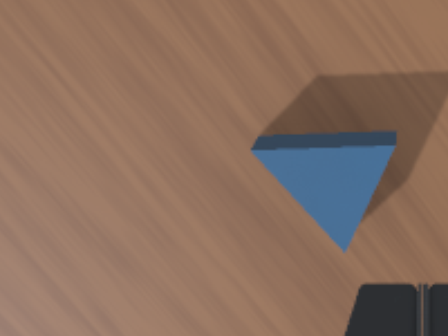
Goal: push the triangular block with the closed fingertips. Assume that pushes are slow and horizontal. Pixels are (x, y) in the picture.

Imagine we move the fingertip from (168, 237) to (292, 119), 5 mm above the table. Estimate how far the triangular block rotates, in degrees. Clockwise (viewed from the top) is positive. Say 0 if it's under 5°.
50
